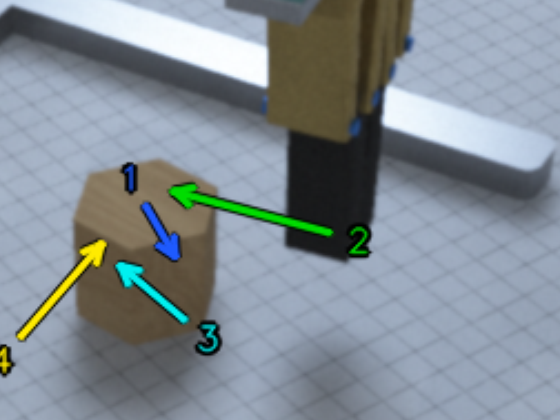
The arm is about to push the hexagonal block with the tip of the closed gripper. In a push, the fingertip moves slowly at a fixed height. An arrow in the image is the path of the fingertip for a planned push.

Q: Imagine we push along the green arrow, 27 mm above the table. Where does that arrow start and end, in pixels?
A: From (329, 232) to (174, 191)

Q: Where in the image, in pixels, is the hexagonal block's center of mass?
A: (146, 251)

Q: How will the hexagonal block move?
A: It slides, and turns counterclockwise by about 40° (seen from above).
